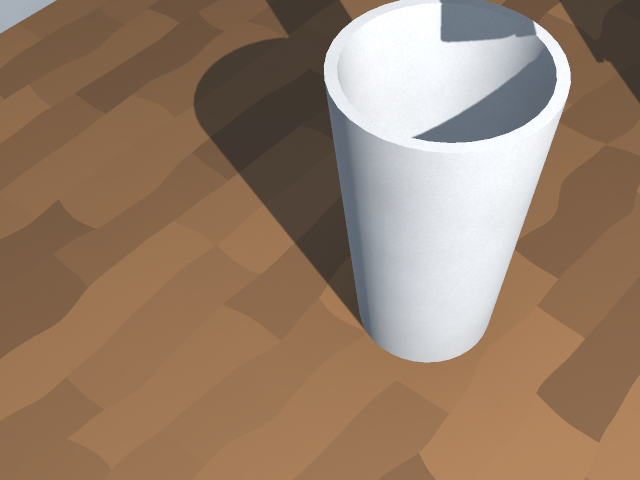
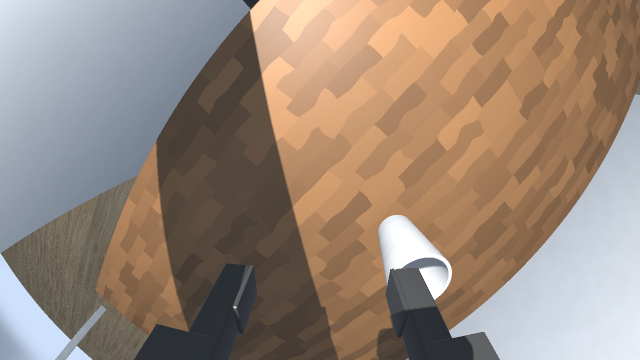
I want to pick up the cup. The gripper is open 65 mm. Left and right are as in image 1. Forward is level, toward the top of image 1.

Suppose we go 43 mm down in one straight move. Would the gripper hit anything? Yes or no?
No
